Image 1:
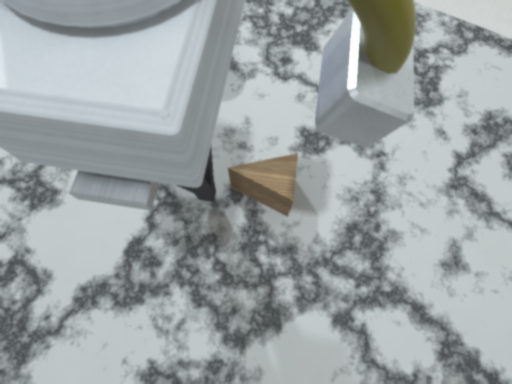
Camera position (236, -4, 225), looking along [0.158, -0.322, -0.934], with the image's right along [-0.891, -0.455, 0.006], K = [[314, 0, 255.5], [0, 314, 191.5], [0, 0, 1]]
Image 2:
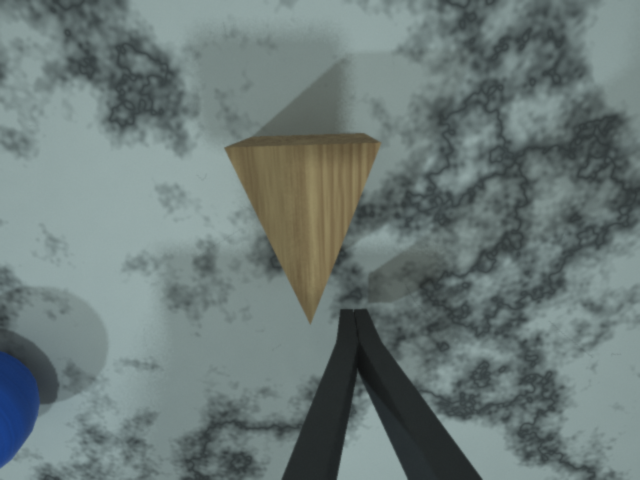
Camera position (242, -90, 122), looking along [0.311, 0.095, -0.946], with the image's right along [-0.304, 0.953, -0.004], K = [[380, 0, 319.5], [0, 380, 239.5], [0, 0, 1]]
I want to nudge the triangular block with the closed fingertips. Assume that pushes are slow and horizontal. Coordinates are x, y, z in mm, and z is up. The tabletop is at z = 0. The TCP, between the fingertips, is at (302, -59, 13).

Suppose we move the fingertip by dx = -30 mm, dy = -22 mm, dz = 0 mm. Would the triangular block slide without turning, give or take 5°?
No

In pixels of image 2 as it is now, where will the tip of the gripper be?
(318, 221)

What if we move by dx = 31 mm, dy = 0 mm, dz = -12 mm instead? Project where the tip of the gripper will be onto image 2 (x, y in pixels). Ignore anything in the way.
(324, 374)
